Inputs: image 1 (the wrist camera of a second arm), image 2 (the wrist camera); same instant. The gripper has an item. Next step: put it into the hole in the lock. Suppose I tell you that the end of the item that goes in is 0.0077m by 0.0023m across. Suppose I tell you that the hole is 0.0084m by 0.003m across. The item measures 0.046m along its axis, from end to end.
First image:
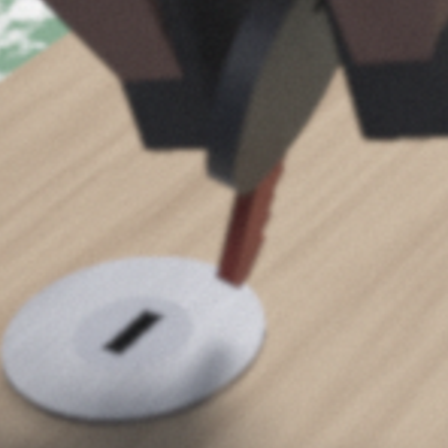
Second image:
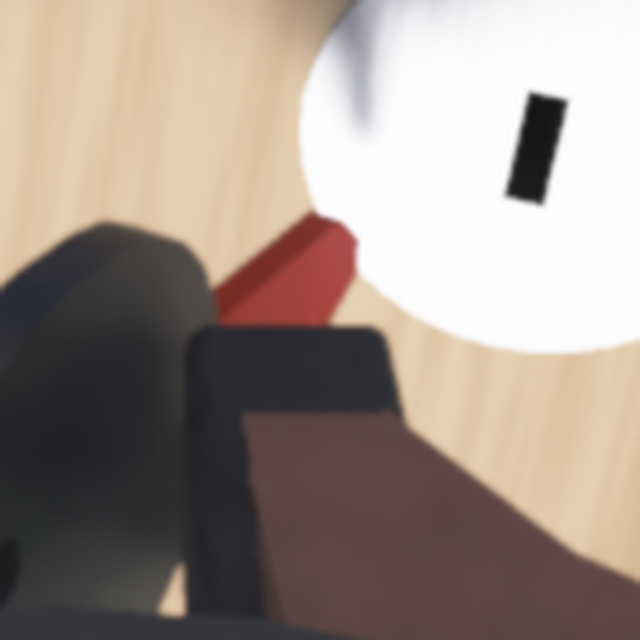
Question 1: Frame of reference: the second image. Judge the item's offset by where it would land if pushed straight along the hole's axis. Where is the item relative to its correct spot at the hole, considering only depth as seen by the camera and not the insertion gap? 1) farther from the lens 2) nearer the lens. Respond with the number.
1
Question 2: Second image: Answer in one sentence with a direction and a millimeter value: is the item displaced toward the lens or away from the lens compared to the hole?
It is displaced 6.2 mm away from the lens.
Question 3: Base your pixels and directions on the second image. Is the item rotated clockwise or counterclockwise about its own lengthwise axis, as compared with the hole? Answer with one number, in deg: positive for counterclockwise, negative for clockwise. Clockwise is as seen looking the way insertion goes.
7
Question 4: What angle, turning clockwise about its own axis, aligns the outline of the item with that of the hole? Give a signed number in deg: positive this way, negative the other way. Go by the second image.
7
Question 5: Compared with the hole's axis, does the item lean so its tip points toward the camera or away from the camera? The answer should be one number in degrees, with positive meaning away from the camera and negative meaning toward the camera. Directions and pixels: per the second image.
2
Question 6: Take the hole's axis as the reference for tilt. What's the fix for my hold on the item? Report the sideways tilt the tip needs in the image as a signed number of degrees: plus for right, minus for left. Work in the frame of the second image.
-20°
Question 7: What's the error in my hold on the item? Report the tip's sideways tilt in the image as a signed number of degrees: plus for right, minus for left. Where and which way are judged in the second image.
20°
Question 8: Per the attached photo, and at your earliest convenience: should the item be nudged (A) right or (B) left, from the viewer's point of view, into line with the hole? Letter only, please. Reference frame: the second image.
A
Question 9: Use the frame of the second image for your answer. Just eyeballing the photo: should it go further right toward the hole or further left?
It should go further right.
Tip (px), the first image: [235, 279]
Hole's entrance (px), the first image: [133, 332]
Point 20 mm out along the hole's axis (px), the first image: [105, 183]
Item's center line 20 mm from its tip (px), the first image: [267, 150]
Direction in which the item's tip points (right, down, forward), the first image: [-0.21, 0.61, 0.76]
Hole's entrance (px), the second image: [536, 148]
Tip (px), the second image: [344, 250]
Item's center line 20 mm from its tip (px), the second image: [186, 384]
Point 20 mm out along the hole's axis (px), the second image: [520, 315]
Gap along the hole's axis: 6.5 mm
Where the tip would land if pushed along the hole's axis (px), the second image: [356, 200]
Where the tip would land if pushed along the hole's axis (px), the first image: [241, 326]
